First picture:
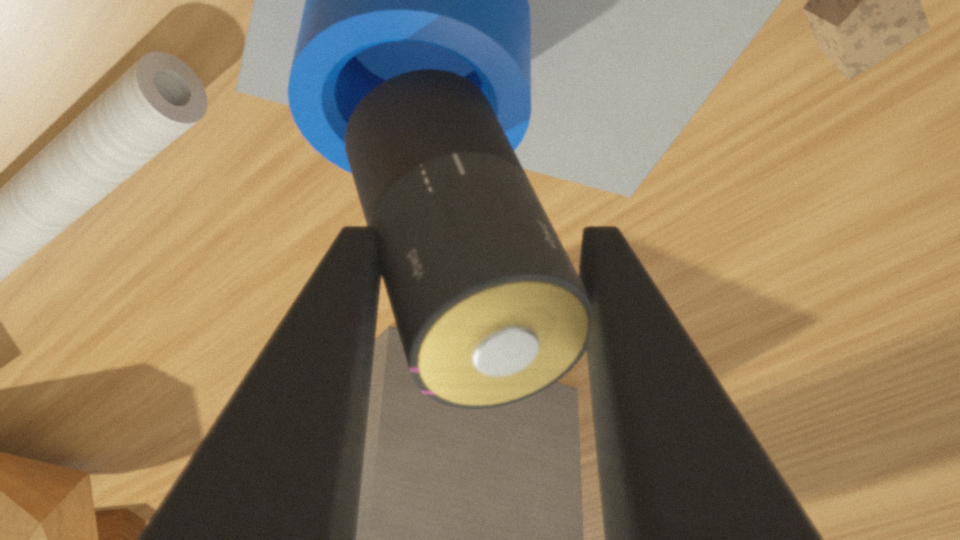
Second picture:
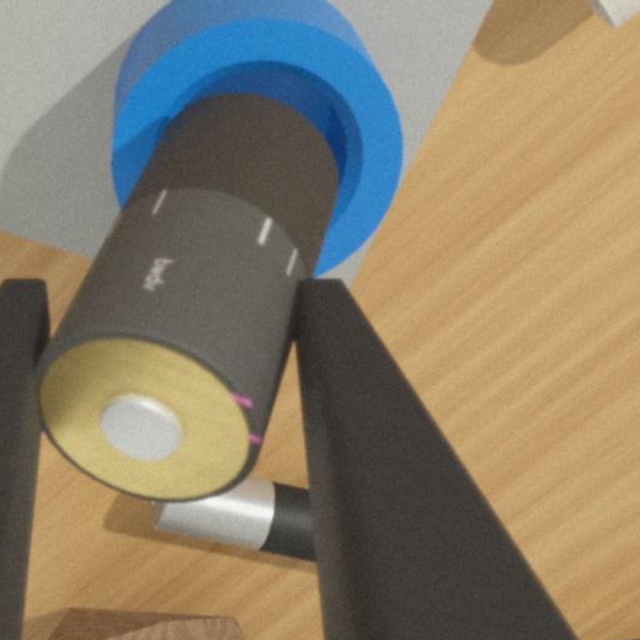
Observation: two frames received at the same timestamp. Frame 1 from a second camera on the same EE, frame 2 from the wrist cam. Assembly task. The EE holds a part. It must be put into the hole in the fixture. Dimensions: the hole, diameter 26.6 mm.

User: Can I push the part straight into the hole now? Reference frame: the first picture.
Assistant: No. Swing the part's tail end 16° left and 12° farther from the camera, pivoting on its tip. Move the part 2.1 mm left and 0.5 mm closer to the camera. Then guide it straight in.
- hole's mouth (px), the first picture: [410, 108]
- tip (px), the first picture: [420, 135]
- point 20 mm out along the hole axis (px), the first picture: [401, 196]
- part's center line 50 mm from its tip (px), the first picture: [504, 347]
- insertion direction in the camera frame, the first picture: [0.03, -0.81, 0.58]
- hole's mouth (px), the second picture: [257, 164]
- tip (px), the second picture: [246, 174]
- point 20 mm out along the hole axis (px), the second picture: [270, 224]
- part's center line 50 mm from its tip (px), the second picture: [142, 423]
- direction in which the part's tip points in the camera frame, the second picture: [0.27, -0.64, 0.72]
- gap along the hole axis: 5.5 mm
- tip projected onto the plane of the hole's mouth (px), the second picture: [243, 159]
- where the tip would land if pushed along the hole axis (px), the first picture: [422, 112]
